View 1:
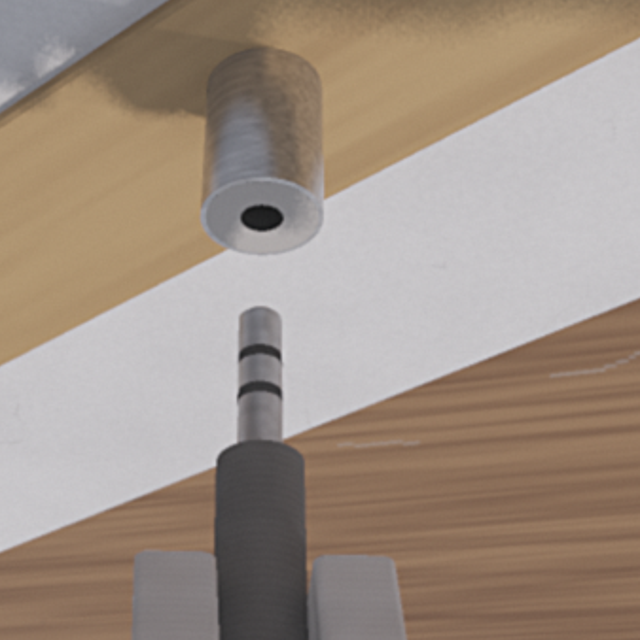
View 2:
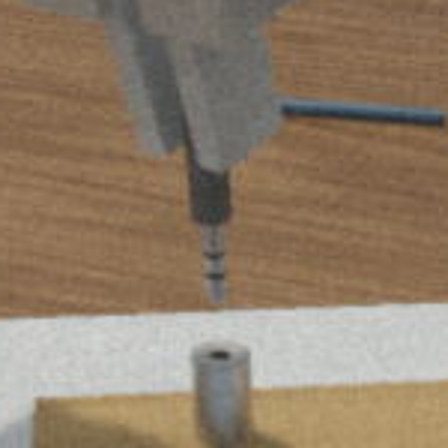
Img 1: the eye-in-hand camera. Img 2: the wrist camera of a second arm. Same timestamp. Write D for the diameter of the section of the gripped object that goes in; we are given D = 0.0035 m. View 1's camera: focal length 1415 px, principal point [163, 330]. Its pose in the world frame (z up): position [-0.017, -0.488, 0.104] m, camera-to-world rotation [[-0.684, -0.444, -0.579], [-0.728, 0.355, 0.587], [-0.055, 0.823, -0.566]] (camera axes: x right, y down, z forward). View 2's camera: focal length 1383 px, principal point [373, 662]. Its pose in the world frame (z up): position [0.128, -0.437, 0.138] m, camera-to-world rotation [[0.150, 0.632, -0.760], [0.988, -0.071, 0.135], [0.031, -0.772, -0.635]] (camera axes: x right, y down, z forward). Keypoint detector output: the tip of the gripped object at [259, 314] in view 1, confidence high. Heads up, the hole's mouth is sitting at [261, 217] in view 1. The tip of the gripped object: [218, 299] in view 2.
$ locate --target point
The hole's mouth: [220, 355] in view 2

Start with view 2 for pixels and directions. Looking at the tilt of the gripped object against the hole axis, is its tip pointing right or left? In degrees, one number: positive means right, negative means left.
2.0
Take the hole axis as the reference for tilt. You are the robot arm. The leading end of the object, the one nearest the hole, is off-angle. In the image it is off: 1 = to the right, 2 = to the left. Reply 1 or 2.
1
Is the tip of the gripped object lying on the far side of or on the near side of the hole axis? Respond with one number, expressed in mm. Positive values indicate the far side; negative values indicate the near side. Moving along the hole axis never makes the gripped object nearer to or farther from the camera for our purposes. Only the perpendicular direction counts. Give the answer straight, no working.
0
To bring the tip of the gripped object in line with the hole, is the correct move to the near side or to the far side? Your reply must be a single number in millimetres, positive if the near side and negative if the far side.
0
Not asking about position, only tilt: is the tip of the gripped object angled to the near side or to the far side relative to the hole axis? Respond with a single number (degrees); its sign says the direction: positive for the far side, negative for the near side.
1.1
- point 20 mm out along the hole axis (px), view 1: [257, 420]
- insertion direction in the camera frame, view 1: [0.05, -0.82, 0.57]
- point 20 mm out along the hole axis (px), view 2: [215, 241]
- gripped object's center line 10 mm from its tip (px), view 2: [213, 241]
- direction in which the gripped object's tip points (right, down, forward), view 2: [0.00, 0.76, 0.65]
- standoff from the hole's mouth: 10 mm
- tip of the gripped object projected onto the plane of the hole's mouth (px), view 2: [220, 355]
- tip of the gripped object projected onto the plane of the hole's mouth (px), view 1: [261, 217]
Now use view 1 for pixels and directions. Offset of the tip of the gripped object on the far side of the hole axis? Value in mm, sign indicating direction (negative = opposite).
0
